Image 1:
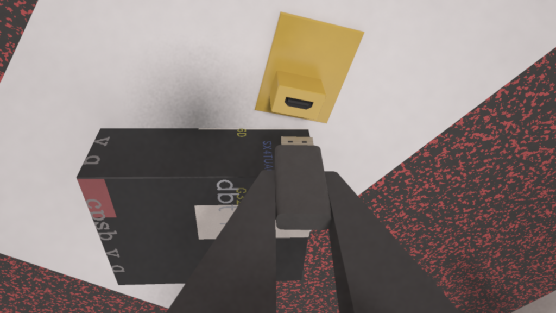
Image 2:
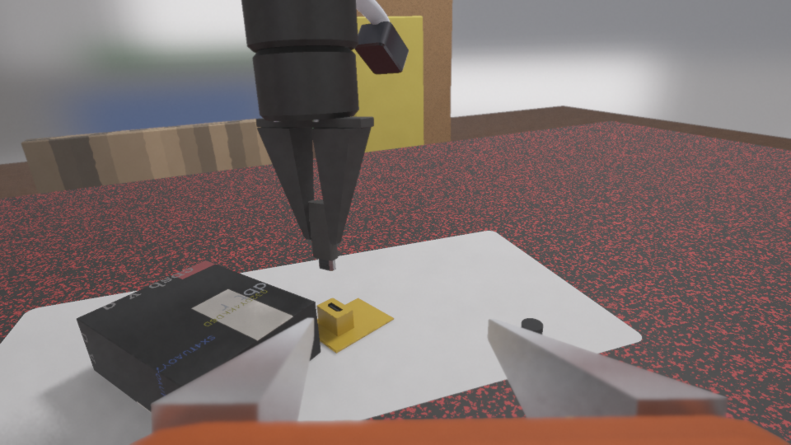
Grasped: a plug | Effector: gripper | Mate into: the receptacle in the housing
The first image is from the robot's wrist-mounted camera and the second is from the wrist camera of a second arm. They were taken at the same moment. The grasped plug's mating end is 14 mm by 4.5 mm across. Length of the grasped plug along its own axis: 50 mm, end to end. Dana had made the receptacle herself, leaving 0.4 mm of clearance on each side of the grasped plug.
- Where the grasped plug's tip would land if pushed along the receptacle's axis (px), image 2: (330, 305)
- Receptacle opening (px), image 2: (334, 307)
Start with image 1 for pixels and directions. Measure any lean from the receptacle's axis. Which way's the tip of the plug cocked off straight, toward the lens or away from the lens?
Away
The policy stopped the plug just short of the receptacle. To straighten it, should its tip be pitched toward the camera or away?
Its tip should be pitched toward the camera.
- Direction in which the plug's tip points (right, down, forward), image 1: [0.00, -0.59, 0.81]
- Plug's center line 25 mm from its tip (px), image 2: (323, 236)
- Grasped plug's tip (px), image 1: (296, 140)
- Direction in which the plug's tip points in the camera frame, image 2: [0.04, 0.96, 0.28]
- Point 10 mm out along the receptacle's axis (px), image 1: (300, 114)
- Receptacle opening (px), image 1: (298, 103)
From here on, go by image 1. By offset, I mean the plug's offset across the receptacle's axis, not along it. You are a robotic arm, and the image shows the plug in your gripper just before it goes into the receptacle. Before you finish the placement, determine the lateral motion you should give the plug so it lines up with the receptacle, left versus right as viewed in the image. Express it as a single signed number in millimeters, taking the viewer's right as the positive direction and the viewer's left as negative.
+4.1 mm
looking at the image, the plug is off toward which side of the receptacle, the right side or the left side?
the left side
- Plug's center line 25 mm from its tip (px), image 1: (299, 175)
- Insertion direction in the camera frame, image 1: [-0.06, -0.64, 0.76]
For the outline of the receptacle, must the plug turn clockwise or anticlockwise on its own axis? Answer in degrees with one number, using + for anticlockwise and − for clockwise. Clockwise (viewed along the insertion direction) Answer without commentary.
-13
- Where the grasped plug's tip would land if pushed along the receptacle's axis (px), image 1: (290, 103)
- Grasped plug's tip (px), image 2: (326, 269)
